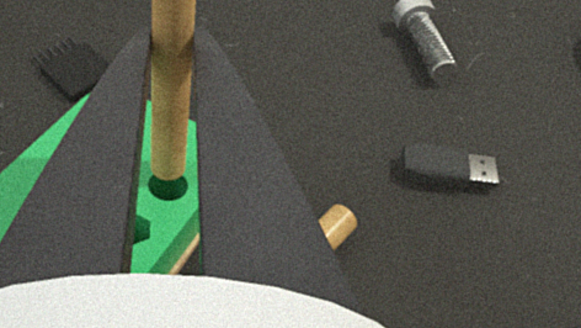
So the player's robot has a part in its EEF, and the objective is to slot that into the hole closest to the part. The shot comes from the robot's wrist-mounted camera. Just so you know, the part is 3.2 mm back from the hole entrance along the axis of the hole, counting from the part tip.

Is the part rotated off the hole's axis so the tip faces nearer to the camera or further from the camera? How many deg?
0 degrees
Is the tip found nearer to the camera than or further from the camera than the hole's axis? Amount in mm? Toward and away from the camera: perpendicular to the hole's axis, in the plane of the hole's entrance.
4.6 mm further
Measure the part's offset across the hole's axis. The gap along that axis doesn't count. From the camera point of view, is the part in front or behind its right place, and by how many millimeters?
Behind, 4.6 mm
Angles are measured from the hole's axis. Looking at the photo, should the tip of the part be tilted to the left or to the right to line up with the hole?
To the left.
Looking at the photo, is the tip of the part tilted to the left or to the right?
To the right.
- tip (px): (168, 166)
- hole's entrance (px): (167, 185)
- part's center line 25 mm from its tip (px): (170, 106)
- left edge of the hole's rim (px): (147, 183)
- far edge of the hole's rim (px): (169, 170)
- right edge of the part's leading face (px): (185, 167)
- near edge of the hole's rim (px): (166, 201)
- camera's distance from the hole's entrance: 19.1 cm
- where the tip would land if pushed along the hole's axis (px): (167, 173)
